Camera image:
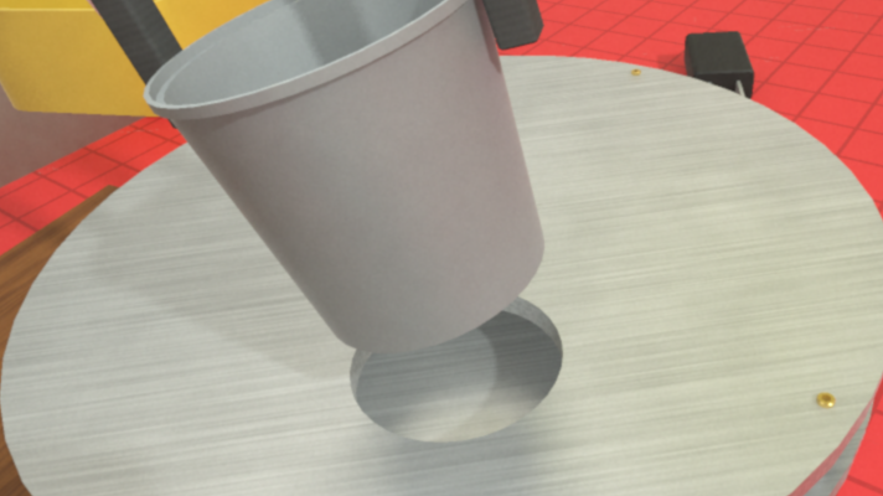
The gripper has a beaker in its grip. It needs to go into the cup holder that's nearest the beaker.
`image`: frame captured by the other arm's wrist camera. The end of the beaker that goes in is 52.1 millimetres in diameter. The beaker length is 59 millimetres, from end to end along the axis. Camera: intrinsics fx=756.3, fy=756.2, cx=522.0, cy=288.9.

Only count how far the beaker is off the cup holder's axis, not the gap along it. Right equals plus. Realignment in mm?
1.2 mm
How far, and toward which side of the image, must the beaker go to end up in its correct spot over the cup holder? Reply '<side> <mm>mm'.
right 1.2mm
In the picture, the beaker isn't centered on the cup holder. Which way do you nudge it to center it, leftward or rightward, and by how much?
Rightward, 1.2 mm
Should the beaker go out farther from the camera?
Yes
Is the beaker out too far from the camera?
No
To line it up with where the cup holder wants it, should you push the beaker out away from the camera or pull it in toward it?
Push out
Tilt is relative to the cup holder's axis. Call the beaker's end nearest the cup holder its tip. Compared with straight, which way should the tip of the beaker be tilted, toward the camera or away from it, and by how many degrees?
Away from the camera, 5°
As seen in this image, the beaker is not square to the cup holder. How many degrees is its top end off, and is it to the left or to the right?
12 degrees, to the left
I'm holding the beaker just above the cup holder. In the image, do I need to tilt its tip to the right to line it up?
No
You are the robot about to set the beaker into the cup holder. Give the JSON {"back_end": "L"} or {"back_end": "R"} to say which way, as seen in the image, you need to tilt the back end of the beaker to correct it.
{"back_end": "R"}
